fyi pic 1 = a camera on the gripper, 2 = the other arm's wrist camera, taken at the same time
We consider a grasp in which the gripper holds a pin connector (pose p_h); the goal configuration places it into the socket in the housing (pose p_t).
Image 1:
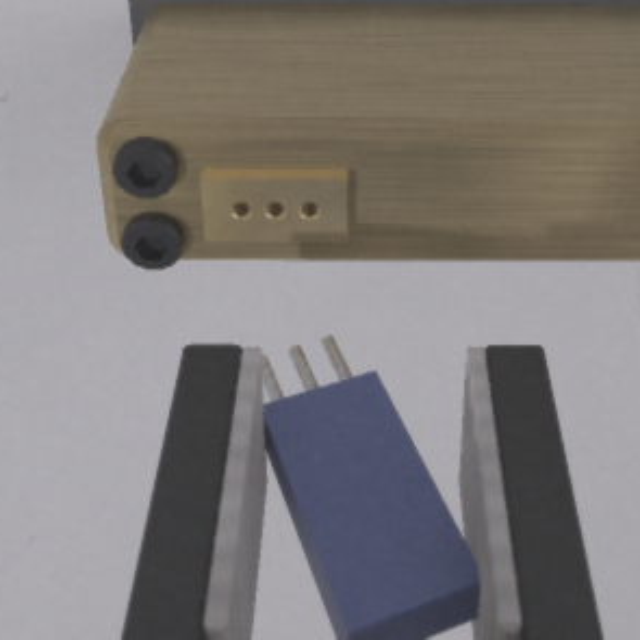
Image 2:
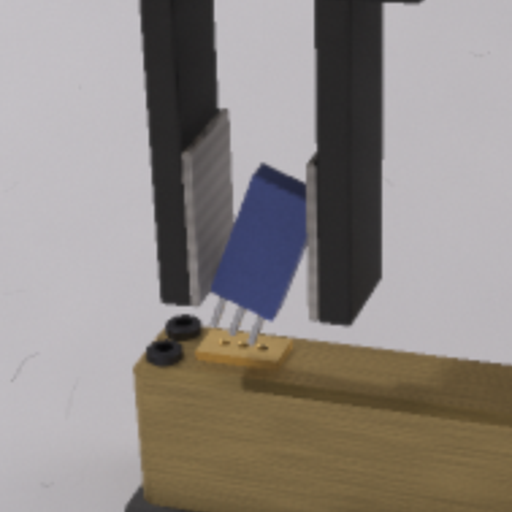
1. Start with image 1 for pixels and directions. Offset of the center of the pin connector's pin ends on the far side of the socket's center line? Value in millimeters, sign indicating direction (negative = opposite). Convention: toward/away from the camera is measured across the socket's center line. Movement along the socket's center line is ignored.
10.5
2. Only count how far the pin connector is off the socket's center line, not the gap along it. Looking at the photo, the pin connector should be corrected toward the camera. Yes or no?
Yes
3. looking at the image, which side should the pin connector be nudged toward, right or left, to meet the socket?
left
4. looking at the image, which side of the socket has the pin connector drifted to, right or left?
right
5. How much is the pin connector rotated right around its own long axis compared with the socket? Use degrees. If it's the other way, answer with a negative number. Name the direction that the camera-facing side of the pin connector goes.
-0.1
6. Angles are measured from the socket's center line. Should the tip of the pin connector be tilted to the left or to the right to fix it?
The tip should be tilted to the right.
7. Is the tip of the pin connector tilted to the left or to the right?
The tip is tilted to the left.
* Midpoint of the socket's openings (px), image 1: [275, 210]
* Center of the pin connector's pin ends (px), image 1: [294, 349]
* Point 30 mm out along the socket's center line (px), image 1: [245, 447]
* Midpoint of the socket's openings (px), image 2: [243, 345]
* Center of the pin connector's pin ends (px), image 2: [232, 333]
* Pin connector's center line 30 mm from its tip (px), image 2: [289, 185]
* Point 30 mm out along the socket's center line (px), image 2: [236, 182]
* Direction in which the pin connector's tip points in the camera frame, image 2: [-0.24, 0.61, 0.75]
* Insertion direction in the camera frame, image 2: [0.09, 0.76, 0.64]
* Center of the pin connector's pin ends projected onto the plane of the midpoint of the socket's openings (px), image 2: [234, 377]
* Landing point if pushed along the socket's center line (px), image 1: [299, 293]
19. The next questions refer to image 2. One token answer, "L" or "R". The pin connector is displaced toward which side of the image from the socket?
L
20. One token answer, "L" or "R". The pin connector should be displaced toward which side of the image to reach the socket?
R
